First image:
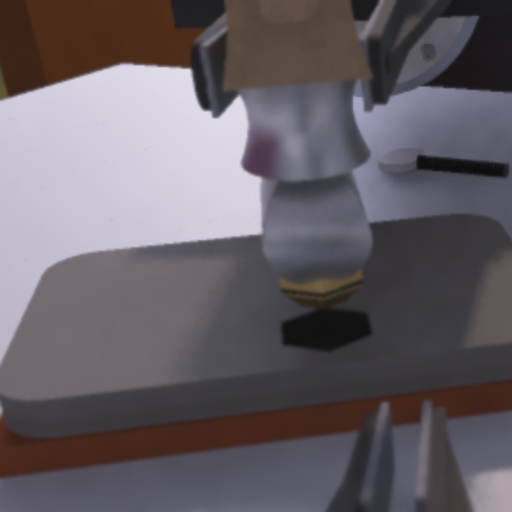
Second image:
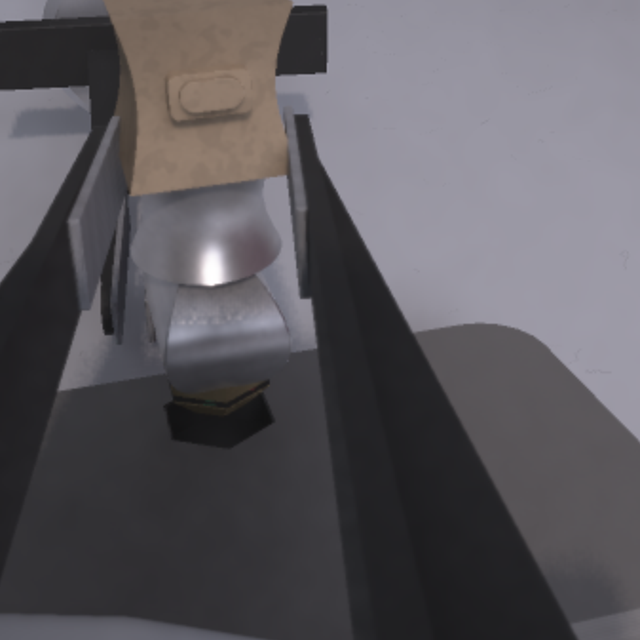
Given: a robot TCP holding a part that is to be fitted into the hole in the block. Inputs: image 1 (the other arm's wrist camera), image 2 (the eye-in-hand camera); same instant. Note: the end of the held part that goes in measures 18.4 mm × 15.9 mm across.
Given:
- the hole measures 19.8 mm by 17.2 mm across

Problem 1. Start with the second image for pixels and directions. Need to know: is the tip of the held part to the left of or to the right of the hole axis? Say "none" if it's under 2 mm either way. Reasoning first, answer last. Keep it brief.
Lower end at [218, 400], hole at [218, 413]
Gap along the axis ≈ 4.9 mm
Pushed straight in, it lands at [220, 424]
Its miss has a component of 1.1 px right
Scale that way ≈ 5.83 px/mm
Offset = 1.1 / 5.83 = 0.2 mm
So: none

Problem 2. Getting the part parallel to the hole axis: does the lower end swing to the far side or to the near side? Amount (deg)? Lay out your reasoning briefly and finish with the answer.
If it were straight, the part would be seen about 56° from end-on
It's seen about 56° from end-on
Its rear end leans 56 - 56 = 0°
So: 0 degrees

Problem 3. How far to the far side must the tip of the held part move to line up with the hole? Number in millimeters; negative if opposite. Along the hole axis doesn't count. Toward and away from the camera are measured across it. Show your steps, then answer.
The second image: lower end at [218, 400], hole at [218, 413]
The first image: lower end at [323, 299], hole at [325, 328]
Let g be the gap along the axis, d the offset away from the second image's camera, and s the offset to the right in the second image
s ≈ 0.2 mm
In the second image it looks 2.2 mm out along the axis: 0.83 g + 0.56 d = 2.2
In the first image it looks 5.9 mm out along the axis: 0.9 g - 0.44 d + 0.05 s = 5.9
Solving: g = 4.9 mm, d = -3.3 mm
So: +3.3

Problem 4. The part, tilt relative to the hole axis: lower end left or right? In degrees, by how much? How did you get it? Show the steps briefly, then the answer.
Lower end at [218, 400]
50 mm back along its center line: [195, 117]
If it were straight, that would be at [195, 117]
The difference has a component of 0.1 px left
At about 6.57 px/mm, that's 0.1 / 6.57 = 0.0 mm
Its rear end leans asin(0.0 / 50) = 0° that way
So: 0 degrees
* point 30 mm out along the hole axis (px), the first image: [307, 182]
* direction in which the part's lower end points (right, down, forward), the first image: [0.05, 0.84, 0.54]
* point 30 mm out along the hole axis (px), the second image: [205, 256]
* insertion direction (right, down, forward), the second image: [0.06, 0.95, 0.32]
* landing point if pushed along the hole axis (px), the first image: [326, 321]
